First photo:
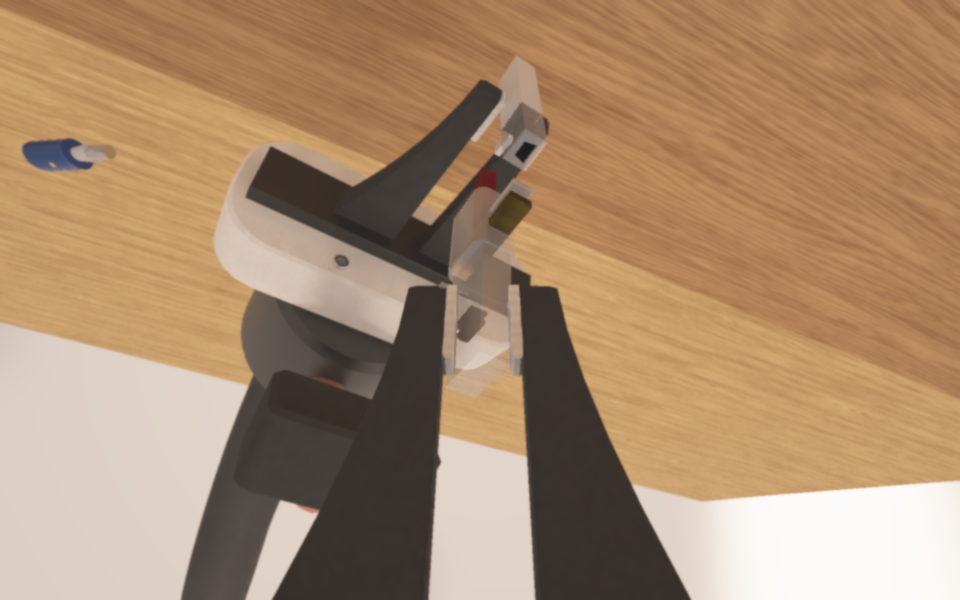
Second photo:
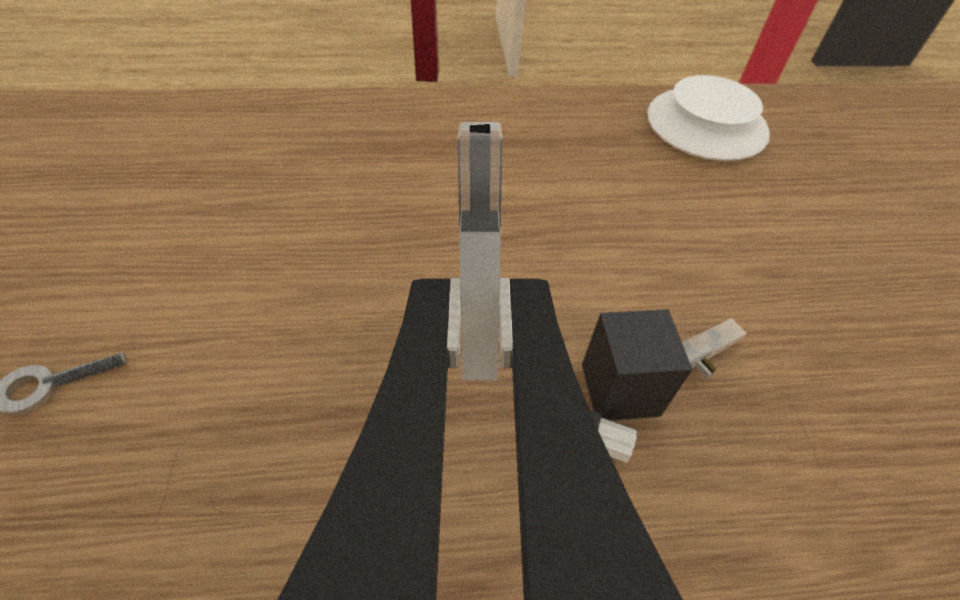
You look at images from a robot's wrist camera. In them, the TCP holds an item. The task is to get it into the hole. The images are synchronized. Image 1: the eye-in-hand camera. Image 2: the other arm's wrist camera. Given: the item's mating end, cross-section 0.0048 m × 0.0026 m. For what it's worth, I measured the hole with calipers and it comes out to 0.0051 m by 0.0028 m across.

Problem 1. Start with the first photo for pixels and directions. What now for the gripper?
Shift the item 8.5 mm right and 1.1 mm toward the camera. Then push it straight in.
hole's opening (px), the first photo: [524, 151]
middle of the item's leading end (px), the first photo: [484, 177]
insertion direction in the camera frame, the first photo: [0.00, -0.70, 0.72]
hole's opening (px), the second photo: [479, 128]
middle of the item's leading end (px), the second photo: [427, 78]
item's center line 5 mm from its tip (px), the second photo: [425, 31]
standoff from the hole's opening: 7.4 mm
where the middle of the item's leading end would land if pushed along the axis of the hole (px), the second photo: [430, 141]
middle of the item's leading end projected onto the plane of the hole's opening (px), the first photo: [484, 158]
